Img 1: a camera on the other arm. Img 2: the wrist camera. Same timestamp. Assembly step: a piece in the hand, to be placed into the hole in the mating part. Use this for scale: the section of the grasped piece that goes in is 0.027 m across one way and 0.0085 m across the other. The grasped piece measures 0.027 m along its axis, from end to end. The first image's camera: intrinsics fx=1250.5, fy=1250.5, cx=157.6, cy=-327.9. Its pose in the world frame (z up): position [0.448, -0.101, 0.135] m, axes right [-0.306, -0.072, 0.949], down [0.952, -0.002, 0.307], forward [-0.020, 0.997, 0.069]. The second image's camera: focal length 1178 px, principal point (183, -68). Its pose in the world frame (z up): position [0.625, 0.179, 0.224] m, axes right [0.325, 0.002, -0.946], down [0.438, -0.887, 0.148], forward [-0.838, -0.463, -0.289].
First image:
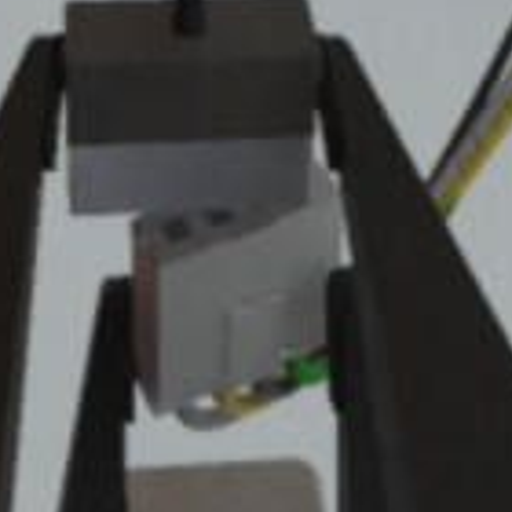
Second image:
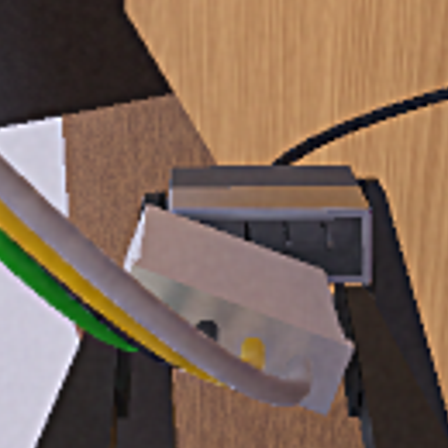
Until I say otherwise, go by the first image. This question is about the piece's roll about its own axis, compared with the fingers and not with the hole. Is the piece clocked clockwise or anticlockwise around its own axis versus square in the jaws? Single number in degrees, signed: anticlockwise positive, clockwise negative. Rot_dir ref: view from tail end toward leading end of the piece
-22
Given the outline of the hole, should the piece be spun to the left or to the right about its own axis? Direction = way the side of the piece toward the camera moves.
Left
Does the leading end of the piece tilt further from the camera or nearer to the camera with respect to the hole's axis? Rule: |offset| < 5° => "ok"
ok
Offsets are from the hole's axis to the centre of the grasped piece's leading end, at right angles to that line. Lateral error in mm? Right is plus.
7 mm
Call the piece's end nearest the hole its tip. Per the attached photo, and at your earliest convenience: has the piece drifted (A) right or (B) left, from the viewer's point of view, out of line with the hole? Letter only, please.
A
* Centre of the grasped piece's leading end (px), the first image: (239, 206)
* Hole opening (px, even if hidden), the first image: (187, 177)
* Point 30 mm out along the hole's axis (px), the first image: (186, 341)
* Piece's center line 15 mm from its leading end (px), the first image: (236, 289)
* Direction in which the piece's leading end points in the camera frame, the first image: [0.00, -0.91, -0.40]
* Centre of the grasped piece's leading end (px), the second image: (224, 263)
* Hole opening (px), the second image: (269, 247)
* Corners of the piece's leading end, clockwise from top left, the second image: (146, 202), (324, 269), (302, 323), (125, 257)
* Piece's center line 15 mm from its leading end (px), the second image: (227, 303)
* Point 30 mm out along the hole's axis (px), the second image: (284, 330)
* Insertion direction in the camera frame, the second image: [0.01, -0.07, 1.00]
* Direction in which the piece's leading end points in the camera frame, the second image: [0.01, -0.07, 1.00]
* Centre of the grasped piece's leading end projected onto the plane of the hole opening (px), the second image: (224, 252)
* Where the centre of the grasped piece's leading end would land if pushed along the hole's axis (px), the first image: (240, 178)
